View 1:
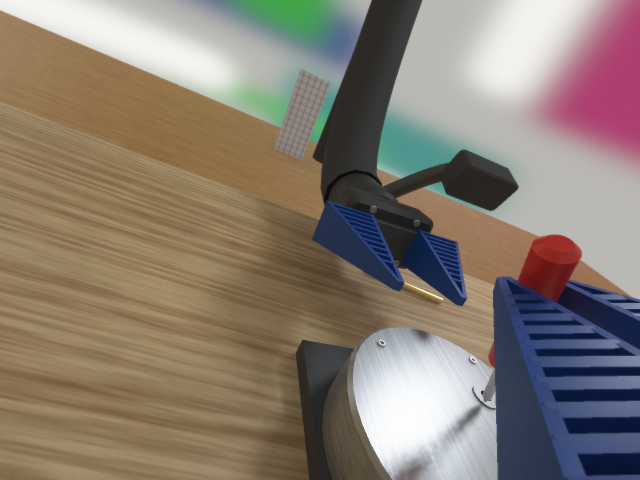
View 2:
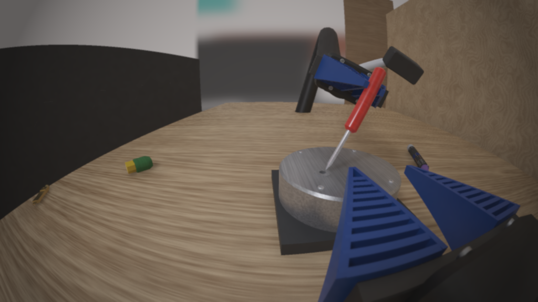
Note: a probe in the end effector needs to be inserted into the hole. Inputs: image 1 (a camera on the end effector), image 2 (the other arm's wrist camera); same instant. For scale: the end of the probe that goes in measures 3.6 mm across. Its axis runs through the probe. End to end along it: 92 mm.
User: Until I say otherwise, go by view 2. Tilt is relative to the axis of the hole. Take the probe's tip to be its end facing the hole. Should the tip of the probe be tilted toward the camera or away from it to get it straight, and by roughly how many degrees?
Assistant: Away from the camera, 21°
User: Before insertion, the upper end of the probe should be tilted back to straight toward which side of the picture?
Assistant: Left
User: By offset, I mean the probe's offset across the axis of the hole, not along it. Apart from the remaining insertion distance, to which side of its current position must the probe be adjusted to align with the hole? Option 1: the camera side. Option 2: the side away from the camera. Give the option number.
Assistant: 1
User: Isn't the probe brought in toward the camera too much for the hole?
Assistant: No
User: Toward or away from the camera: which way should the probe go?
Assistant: Toward the camera
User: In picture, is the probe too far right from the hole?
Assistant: Yes
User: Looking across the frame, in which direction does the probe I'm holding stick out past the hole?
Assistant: To the right.
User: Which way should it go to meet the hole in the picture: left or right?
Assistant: Left
